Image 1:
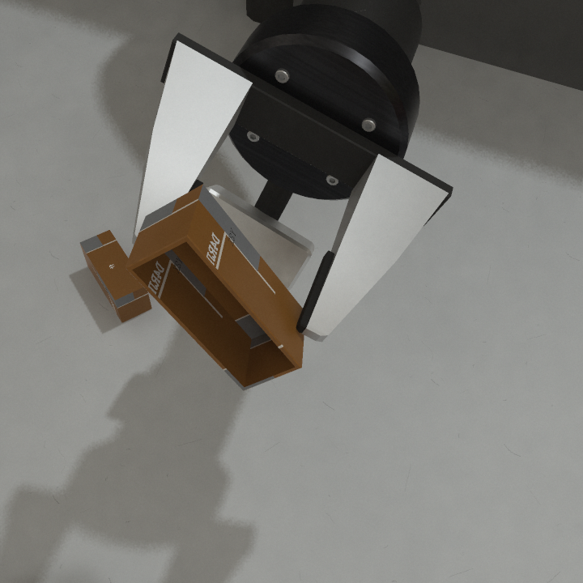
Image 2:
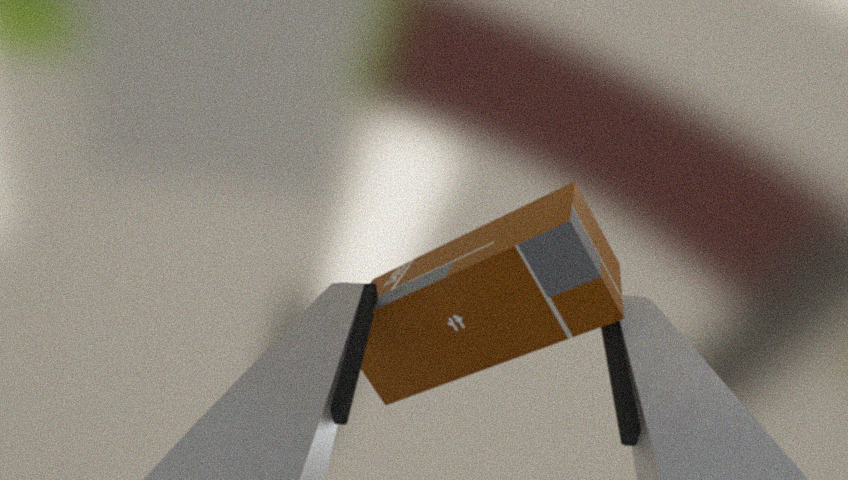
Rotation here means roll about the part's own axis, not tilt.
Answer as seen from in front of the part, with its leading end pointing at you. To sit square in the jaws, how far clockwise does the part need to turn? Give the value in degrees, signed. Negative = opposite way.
-32
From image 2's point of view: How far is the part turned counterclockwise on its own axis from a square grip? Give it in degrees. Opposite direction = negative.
32
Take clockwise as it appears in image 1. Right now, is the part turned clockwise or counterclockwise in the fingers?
clockwise
